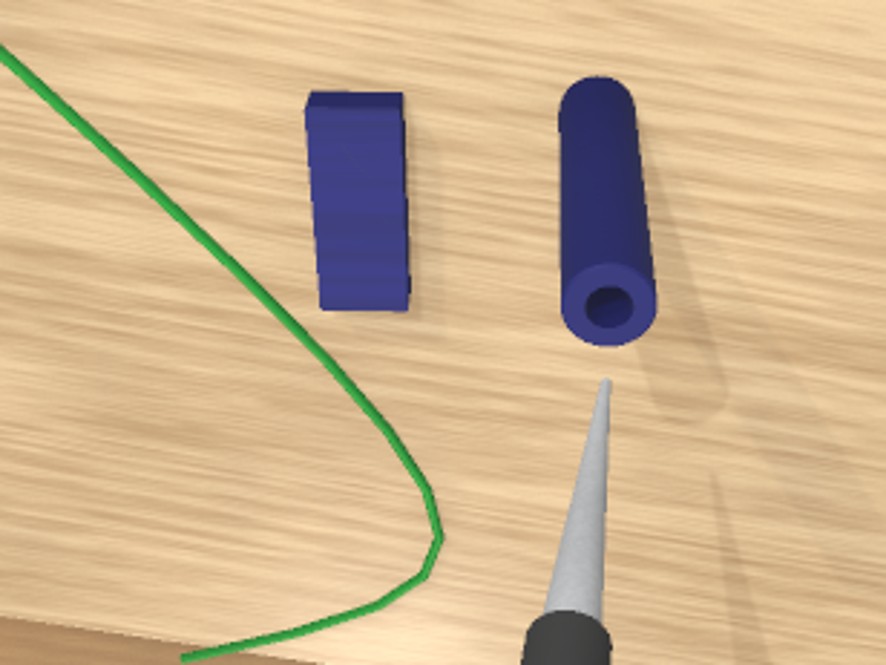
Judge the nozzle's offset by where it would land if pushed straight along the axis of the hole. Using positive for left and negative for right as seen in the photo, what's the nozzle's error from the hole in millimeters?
+1.1 mm
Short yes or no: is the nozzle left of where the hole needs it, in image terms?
Yes
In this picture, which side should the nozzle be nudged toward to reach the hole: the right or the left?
It should be nudged toward the right.
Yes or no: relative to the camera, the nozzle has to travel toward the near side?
No
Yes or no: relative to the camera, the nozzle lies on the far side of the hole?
No
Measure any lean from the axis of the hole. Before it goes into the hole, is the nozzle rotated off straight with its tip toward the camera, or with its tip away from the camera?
It's rotated with its tip away from the camera.
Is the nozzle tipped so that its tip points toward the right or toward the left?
Its tip points toward the right.
